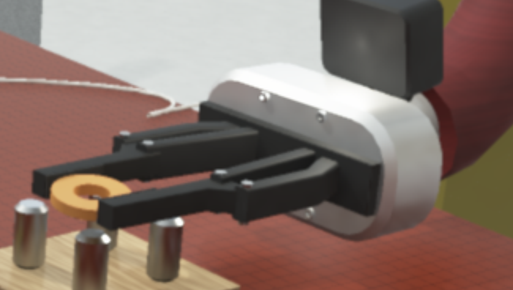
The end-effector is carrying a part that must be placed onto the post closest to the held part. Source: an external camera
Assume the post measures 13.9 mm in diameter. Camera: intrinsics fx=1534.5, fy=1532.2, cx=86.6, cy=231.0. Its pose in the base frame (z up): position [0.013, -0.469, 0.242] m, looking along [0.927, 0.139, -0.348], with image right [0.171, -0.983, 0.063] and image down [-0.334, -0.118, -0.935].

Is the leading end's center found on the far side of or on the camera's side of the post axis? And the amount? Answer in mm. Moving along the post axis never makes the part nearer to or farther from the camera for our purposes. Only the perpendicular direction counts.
far side, 0.7 mm
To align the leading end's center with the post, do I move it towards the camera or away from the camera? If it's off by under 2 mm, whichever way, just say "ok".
ok
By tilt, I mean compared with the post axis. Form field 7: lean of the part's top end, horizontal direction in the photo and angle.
Right, 2°
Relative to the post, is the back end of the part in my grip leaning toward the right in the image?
Yes
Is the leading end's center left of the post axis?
yes
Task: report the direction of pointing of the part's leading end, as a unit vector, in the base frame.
[0.11, 0.05, -0.99]
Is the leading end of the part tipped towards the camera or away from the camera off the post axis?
away
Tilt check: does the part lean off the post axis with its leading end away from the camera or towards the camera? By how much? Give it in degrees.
away, 6°
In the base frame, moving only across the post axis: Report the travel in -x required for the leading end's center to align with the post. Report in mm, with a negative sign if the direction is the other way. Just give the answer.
0.4
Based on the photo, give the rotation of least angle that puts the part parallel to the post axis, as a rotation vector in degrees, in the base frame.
[-3, 6, 0]
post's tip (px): [92, 233]
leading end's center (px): [90, 203]
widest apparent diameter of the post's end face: 25 px
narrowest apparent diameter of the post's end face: 9 px
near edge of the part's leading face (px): [89, 221]
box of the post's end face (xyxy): [80, 228, 105, 237]
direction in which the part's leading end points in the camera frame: [-0.09, 0.89, 0.45]
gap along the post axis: 12.2 mm
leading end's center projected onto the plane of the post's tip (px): [88, 232]
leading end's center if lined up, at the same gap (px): [94, 204]
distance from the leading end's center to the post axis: 1.8 mm
